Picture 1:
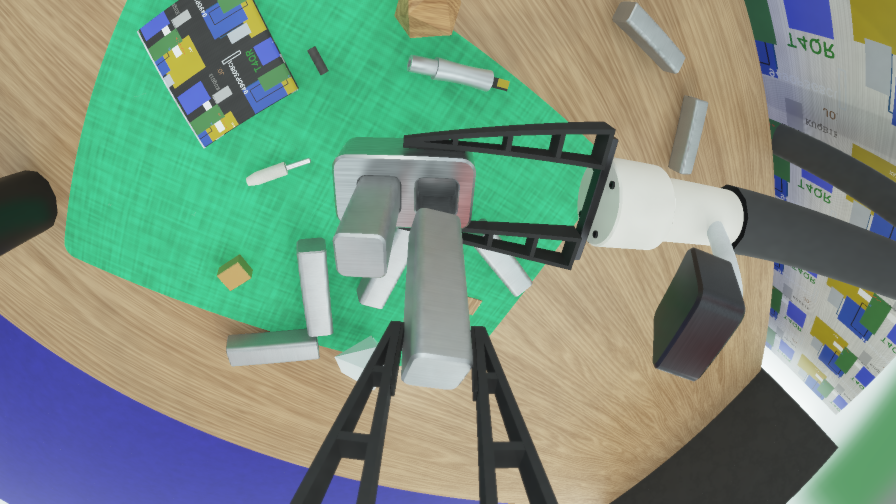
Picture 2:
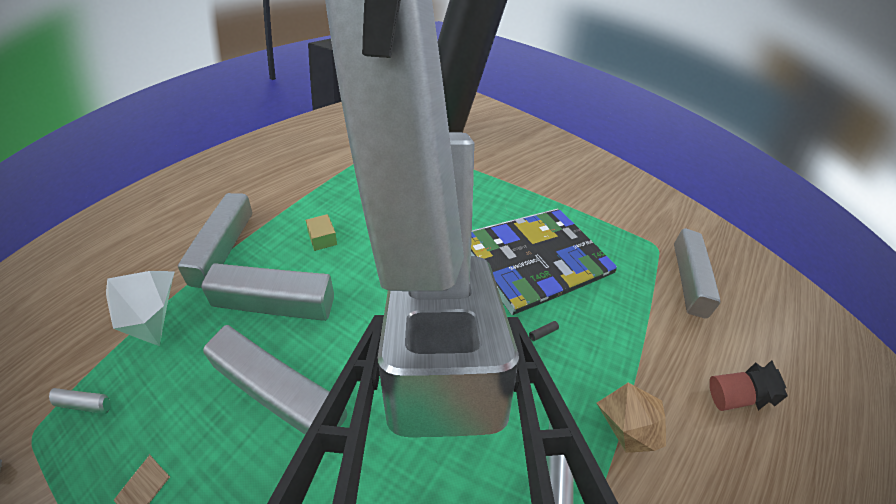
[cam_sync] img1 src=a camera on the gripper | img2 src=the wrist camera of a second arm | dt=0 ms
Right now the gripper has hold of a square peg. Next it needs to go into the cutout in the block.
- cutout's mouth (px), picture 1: (436, 198)
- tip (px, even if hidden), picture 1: (434, 227)
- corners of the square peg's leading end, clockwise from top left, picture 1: (419, 207), (459, 216), (447, 246), (409, 238)
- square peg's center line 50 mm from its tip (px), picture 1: (435, 305)
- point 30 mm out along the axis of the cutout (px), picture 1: (435, 227)
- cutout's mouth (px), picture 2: (442, 329)
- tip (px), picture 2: (423, 272)
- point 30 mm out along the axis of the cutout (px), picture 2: (442, 245)
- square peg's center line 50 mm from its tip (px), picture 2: (395, 102)
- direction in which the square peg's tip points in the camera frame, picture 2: [0.12, 0.88, 0.46]
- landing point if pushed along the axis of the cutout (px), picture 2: (425, 329)
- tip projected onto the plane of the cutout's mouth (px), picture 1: (435, 207)
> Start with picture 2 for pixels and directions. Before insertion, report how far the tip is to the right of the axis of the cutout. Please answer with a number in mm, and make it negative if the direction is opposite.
-5.6
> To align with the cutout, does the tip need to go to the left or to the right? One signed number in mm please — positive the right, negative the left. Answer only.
5.6
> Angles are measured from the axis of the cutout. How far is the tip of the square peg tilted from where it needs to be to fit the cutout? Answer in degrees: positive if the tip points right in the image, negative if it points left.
+7°
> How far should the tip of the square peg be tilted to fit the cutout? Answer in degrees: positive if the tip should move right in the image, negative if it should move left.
-7°
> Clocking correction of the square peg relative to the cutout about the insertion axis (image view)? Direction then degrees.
CCW 14 deg
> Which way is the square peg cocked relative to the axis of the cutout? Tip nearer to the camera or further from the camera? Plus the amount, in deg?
further, 2°
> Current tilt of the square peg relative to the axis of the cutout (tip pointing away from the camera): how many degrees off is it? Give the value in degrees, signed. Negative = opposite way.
2
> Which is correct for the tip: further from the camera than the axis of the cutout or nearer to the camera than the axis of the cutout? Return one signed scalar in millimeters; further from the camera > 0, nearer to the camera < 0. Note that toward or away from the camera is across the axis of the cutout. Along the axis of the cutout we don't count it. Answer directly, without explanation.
0.4
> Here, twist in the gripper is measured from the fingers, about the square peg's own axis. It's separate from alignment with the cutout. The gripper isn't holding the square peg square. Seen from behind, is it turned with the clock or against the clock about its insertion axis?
It's turned with the clock.
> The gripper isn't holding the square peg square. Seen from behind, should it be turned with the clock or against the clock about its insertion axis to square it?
It should be turned against the clock.
